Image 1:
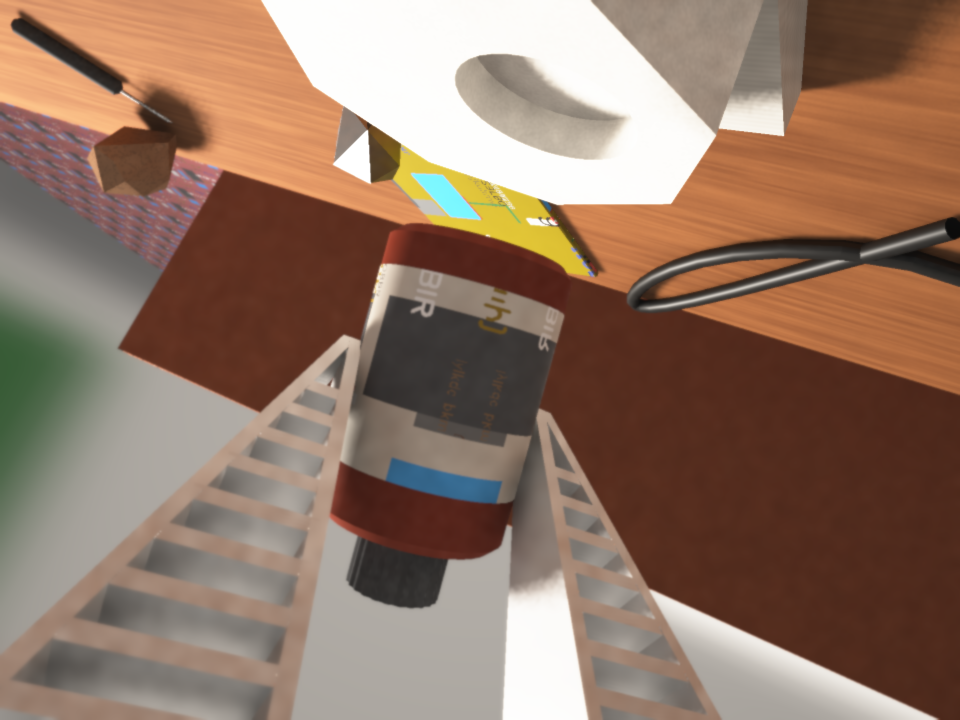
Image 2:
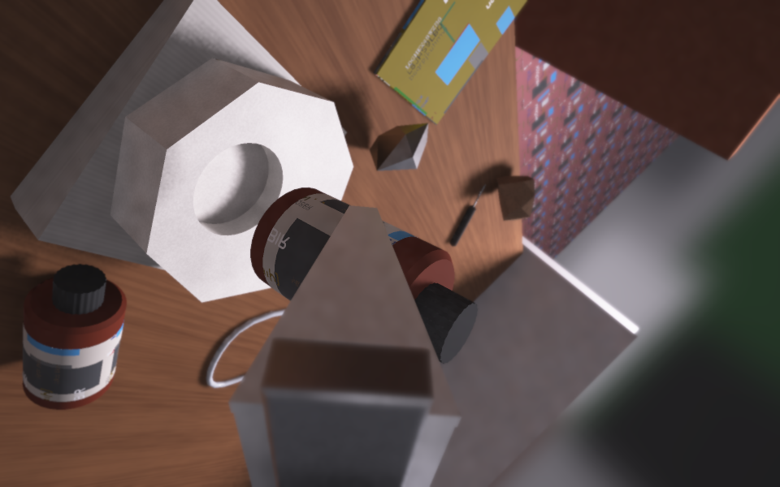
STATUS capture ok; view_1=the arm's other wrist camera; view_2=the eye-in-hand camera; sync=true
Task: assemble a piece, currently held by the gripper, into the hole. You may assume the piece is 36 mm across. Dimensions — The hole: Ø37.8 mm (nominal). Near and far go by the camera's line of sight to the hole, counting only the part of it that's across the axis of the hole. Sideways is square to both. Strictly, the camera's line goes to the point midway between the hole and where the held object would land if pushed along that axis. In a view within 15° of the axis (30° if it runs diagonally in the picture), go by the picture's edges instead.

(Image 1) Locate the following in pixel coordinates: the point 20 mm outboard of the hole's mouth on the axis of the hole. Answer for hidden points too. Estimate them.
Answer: (509, 206)

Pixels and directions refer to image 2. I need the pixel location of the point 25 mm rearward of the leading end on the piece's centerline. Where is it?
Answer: (344, 266)

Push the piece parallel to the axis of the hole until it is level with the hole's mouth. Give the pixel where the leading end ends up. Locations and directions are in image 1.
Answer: (537, 106)

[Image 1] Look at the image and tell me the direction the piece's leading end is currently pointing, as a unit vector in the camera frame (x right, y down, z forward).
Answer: [0.26, -0.96, 0.00]

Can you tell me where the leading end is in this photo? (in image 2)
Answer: (291, 235)

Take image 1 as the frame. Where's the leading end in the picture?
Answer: (483, 250)

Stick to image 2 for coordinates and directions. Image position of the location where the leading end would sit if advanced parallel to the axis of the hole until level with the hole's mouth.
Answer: (240, 196)

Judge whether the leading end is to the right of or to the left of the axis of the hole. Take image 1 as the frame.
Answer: Left

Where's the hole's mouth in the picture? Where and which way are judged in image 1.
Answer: (544, 112)

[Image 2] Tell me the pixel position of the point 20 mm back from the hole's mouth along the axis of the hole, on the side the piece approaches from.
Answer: (274, 216)

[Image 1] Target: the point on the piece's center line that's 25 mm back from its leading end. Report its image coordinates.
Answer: (449, 376)

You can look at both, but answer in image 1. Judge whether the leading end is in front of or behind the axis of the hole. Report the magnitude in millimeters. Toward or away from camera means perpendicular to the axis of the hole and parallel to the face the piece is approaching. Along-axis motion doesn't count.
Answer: 1 mm in front

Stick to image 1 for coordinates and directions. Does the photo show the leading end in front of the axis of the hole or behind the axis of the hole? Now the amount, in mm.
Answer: 1 mm in front

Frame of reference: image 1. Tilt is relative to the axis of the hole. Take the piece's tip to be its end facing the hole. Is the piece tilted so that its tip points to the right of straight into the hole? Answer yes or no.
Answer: no

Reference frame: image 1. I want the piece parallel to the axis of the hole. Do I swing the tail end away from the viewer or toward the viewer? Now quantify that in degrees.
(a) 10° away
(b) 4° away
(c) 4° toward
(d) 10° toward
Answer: c

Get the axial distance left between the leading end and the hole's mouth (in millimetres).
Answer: 30

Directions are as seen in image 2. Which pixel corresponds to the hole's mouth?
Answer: (241, 191)
